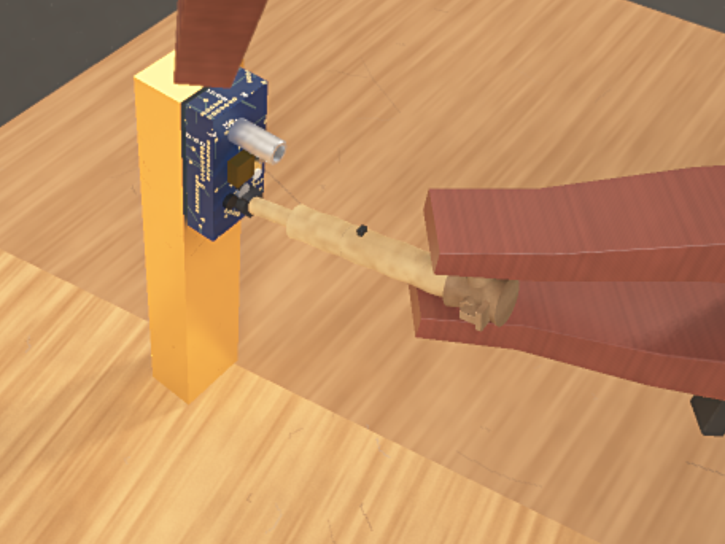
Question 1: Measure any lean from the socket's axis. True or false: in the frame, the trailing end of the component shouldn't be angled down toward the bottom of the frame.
False
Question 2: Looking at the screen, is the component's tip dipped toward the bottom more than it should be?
Yes
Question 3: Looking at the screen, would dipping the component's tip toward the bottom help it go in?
No
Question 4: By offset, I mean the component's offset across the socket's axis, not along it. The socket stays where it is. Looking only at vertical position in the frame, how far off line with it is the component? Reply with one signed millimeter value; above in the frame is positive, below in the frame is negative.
-16 mm
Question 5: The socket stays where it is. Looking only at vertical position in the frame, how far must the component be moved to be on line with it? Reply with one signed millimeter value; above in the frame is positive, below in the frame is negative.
+16 mm
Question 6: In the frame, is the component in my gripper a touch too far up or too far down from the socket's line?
down
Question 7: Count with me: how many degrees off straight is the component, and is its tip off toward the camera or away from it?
6 degrees, away from the camera.
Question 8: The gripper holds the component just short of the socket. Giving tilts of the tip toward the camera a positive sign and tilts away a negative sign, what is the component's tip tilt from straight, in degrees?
-6°
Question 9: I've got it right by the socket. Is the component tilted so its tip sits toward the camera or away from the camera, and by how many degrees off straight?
Tip away from the camera, 6°
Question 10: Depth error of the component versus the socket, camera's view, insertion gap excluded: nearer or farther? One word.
nearer
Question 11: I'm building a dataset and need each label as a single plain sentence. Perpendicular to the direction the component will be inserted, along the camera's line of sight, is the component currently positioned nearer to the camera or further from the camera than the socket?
It is positioned nearer to the camera.
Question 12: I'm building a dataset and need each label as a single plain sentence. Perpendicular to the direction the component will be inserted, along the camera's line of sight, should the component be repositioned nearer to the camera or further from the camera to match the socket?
It should be repositioned further from the camera.
